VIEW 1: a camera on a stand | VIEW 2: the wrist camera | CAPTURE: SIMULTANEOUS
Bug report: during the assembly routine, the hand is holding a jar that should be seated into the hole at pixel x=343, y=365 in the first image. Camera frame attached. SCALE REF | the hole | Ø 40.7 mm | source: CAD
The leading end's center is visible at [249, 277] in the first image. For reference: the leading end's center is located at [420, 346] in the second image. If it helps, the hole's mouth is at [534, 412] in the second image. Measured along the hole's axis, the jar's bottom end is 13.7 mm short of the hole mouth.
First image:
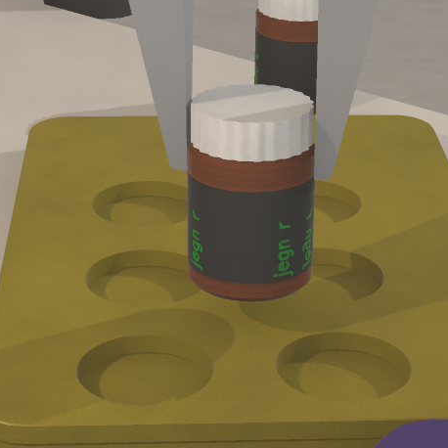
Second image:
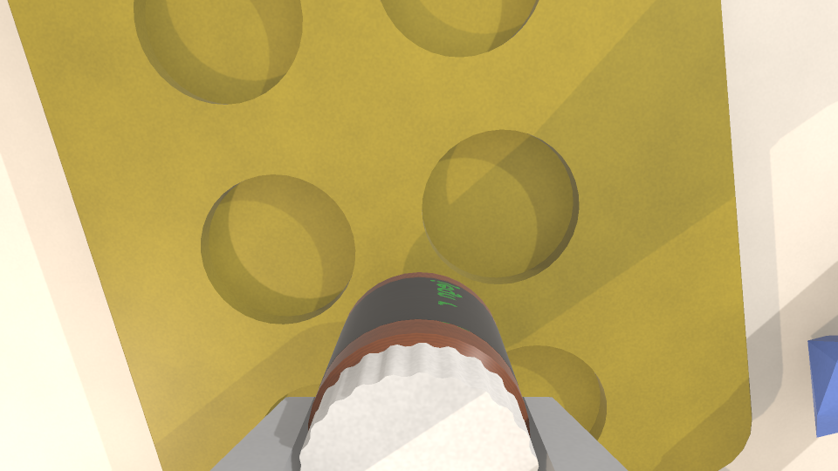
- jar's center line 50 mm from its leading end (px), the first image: [252, 126]
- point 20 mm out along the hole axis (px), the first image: [346, 306]
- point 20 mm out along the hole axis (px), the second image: [549, 454]
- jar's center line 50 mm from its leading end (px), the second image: [418, 458]
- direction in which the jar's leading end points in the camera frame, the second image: [0.01, -0.19, 0.98]
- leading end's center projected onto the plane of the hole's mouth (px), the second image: [420, 325]
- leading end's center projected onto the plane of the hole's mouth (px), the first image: [249, 315]

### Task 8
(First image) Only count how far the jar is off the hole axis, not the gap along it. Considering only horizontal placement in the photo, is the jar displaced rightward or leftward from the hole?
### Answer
It's displaced leftward.

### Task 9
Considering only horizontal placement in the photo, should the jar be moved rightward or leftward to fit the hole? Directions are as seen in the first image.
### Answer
It should be moved rightward.

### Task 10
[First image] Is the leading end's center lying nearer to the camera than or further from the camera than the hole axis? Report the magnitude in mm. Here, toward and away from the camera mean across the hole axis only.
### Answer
further, 28.8 mm

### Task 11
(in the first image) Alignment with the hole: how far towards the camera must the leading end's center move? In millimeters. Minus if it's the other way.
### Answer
28.8

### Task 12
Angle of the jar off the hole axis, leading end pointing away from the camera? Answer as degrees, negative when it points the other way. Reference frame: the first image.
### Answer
-2.3

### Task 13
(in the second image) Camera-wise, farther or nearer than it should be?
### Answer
Nearer

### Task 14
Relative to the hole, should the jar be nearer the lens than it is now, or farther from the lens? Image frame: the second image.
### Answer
Farther
